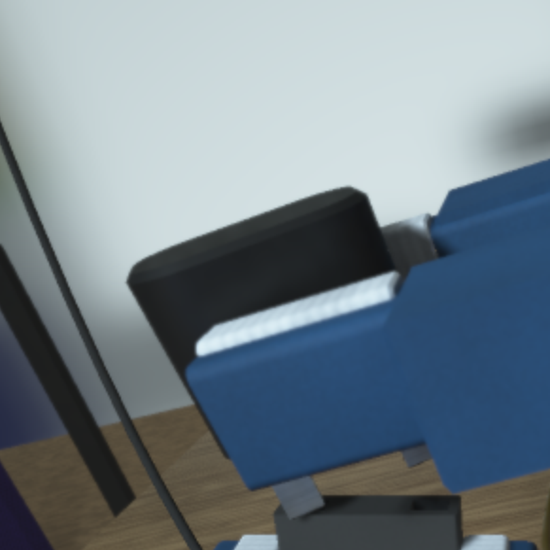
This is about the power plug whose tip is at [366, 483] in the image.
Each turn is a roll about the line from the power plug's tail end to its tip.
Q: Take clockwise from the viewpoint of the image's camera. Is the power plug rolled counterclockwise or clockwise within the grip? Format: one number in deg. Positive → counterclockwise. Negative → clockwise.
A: 21
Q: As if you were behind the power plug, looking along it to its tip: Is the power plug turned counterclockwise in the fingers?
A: yes
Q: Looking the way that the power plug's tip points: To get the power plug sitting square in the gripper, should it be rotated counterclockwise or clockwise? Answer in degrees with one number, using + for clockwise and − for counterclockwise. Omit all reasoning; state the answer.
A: 21
